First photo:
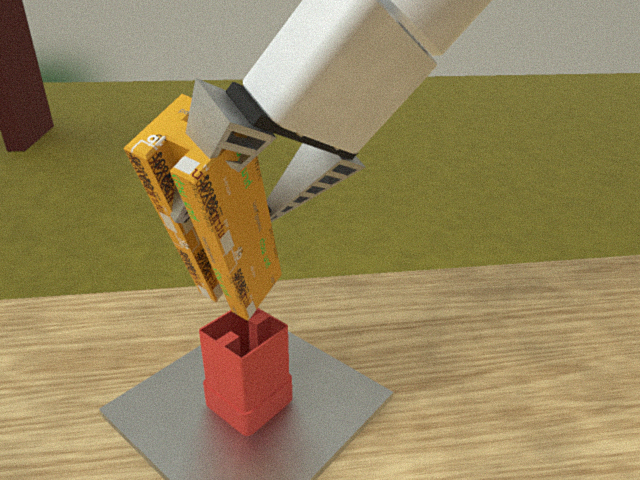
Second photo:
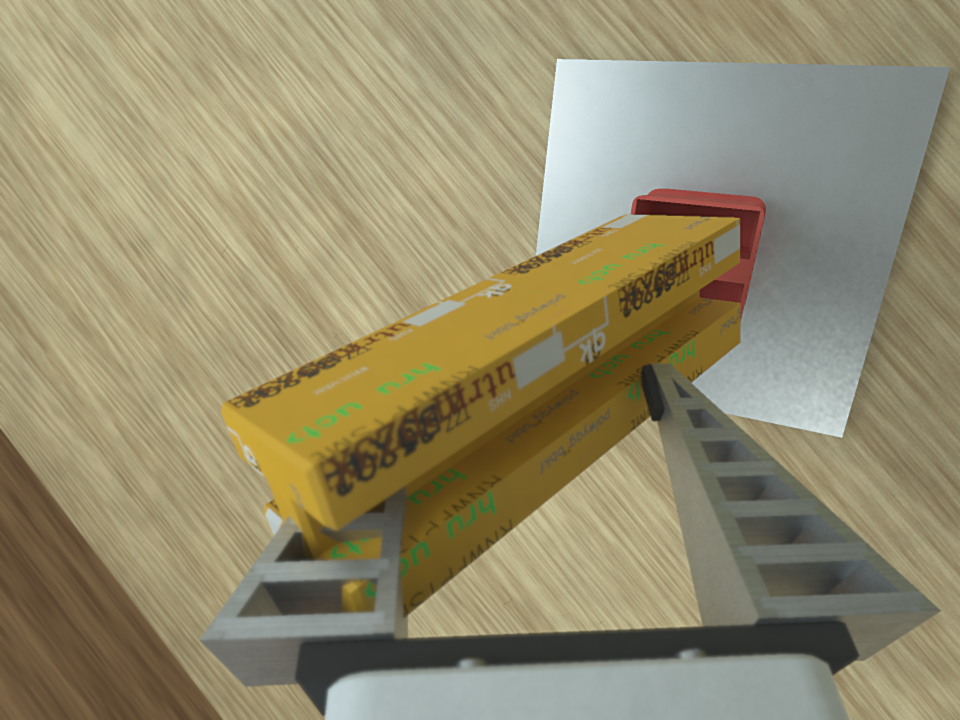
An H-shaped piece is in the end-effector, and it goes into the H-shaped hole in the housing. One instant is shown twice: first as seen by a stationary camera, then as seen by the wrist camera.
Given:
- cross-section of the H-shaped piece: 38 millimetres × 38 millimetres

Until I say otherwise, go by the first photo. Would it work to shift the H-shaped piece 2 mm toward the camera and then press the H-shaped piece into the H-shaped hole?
No. Tilt the H-shaped piece's tail end 7° right and 28° away from the camera, pivoting on its tip. Twist it 9° clockwise, as seen from its tail end. Then make that move, and guide it straight in.
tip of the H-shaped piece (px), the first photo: (241, 284)
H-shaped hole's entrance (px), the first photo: (243, 328)
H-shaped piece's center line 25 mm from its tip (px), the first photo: (234, 265)
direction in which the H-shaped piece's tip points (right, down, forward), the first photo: [0.03, 0.54, 0.84]
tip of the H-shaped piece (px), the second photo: (682, 275)
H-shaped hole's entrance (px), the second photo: (685, 263)
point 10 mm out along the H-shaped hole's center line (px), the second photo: (683, 267)
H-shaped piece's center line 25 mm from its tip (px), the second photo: (636, 304)
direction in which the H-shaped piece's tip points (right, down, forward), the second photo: [0.72, -0.41, 0.56]
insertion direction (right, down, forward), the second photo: [0.39, -0.26, 0.89]
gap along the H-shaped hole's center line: 34 mm
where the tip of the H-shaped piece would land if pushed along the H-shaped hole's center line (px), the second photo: (691, 262)
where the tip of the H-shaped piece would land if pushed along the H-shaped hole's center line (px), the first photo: (245, 326)
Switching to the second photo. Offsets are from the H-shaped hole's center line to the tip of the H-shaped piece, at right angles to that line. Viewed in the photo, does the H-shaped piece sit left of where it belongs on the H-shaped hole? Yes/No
No
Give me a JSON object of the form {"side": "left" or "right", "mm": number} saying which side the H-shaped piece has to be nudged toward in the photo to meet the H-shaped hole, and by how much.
{"side": "left", "mm": 2}
